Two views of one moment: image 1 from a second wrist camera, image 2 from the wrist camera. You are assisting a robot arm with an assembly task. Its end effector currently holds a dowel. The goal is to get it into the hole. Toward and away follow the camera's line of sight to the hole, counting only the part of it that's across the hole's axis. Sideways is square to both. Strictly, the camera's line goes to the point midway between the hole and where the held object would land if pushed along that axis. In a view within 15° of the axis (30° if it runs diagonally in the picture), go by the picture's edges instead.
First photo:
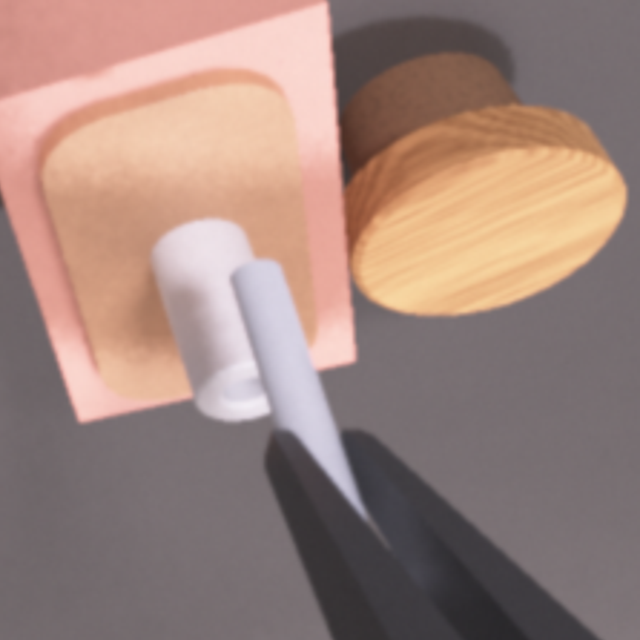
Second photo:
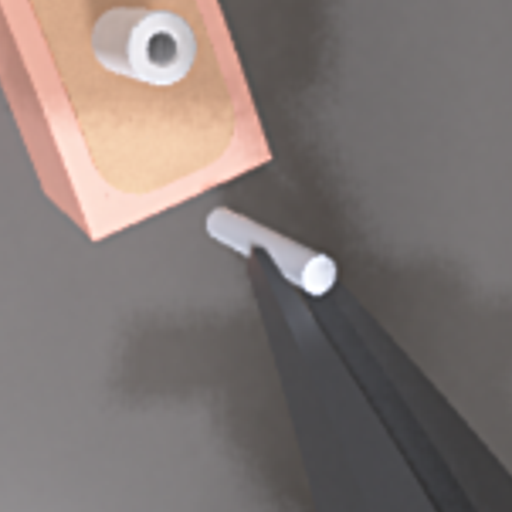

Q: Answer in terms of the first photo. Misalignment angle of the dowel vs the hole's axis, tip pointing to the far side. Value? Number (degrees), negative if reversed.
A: -1
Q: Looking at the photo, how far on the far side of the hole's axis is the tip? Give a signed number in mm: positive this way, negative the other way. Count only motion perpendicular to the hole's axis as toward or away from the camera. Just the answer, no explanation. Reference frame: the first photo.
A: -30.6
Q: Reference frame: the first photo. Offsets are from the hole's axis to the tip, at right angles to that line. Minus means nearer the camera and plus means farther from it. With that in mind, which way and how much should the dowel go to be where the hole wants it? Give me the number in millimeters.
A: +30.6 mm
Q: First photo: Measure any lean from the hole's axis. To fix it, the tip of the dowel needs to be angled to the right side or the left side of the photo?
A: It needs to be angled to the left side.
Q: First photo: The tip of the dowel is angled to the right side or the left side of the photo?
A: It is angled to the right side.
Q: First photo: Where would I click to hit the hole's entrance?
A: [247, 393]
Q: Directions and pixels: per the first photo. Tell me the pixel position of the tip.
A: [255, 275]
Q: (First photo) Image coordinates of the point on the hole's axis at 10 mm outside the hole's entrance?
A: [270, 460]
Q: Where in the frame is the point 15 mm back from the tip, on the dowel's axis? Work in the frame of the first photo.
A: [292, 389]
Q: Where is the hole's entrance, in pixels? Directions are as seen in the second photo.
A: [163, 47]
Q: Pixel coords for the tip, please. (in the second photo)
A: [220, 222]
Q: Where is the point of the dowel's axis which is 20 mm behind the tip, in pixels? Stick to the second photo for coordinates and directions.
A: [270, 249]
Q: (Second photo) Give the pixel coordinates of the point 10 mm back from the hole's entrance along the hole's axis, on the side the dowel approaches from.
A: [183, 51]
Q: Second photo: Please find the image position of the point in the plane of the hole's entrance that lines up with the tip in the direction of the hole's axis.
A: [209, 215]
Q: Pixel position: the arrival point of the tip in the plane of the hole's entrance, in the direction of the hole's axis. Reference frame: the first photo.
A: [241, 238]
